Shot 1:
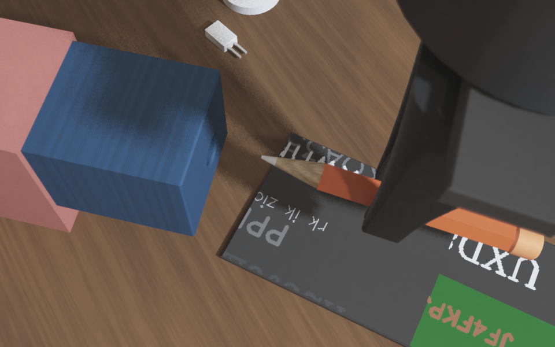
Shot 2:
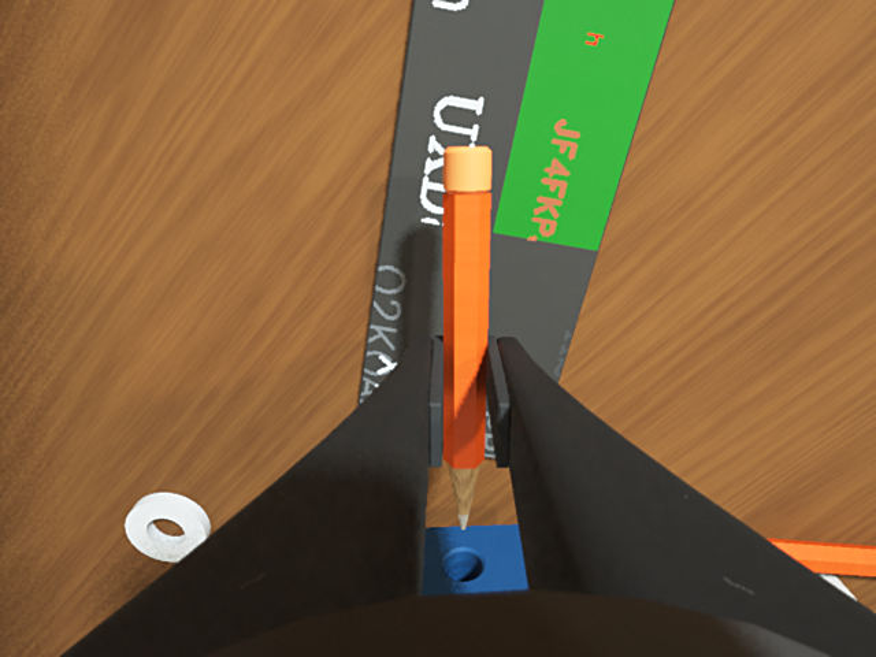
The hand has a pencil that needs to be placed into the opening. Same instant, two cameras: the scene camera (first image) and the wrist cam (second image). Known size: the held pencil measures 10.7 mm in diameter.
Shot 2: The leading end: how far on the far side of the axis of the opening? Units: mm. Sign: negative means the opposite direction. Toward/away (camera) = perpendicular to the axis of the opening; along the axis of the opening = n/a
-4.7
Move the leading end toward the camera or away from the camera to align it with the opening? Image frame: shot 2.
Away
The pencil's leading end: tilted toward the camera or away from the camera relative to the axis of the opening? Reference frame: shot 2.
Toward
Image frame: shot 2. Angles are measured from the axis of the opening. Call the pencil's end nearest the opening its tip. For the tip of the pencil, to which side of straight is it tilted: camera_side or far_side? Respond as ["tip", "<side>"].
["tip", "camera_side"]
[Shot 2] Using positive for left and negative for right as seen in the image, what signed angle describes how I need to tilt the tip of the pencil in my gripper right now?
-3°
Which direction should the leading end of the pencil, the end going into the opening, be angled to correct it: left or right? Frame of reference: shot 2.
right
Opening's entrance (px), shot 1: (212, 151)
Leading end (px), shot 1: (261, 156)
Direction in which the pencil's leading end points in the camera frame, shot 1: [-0.95, -0.31, 0.02]
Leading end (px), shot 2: (463, 528)
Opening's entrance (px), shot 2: (463, 563)
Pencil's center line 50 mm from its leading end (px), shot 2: (465, 356)
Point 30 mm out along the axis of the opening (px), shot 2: (459, 482)
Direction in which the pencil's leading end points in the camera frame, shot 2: [0.00, 0.95, 0.31]
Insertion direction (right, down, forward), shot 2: [0.05, 0.90, 0.43]
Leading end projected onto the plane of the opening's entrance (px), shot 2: (465, 576)
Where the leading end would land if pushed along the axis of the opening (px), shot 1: (210, 145)
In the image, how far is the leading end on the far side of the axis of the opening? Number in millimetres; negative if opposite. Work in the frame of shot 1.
-4.4
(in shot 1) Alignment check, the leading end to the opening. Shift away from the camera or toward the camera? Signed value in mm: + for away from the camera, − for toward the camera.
4.4
